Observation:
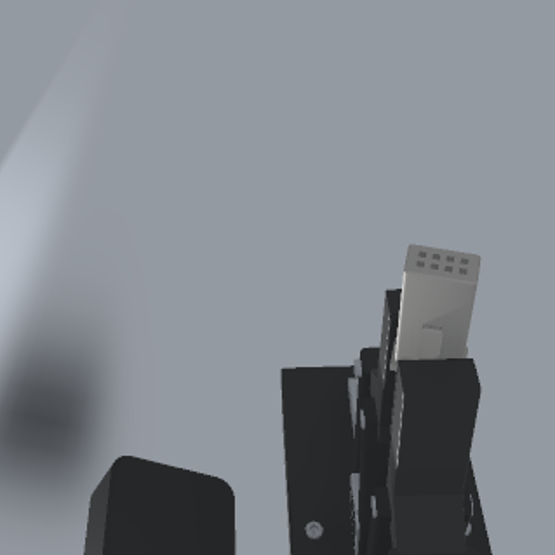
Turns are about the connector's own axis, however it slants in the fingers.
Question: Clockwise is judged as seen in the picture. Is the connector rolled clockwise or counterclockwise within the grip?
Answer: clockwise
